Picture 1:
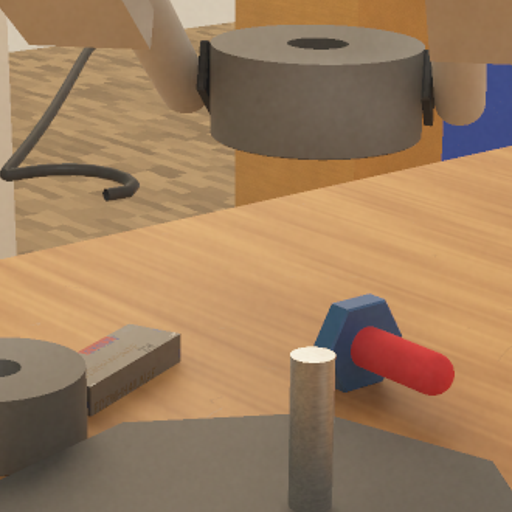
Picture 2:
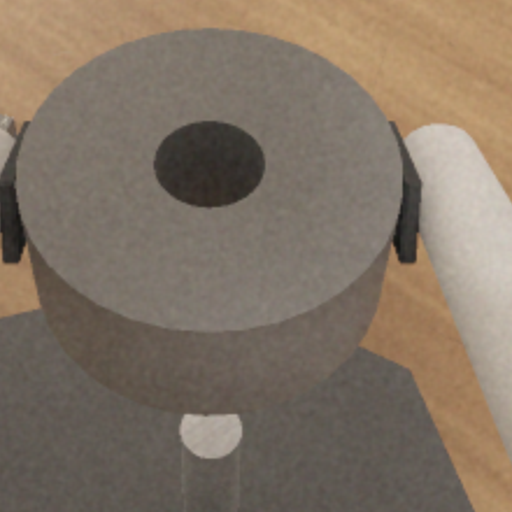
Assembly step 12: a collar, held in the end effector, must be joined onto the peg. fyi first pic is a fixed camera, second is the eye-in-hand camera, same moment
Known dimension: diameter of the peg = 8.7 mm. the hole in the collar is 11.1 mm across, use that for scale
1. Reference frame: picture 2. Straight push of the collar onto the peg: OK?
Yes. It's lined up and straight, so guide it straight on.
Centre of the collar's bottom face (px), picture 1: [315, 134]
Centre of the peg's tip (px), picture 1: [312, 354]
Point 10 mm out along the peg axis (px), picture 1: [313, 305]
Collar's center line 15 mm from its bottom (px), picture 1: [317, 52]
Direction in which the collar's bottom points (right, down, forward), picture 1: [-0.02, 0.94, 0.34]
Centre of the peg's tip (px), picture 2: [211, 429]
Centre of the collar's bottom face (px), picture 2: [209, 257]
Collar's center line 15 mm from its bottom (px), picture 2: [209, 173]
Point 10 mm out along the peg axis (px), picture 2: [211, 396]
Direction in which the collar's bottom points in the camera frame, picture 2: [0.00, 0.64, 0.76]
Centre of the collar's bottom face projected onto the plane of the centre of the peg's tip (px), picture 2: [209, 429]
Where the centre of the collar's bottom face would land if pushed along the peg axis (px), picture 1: [311, 354]
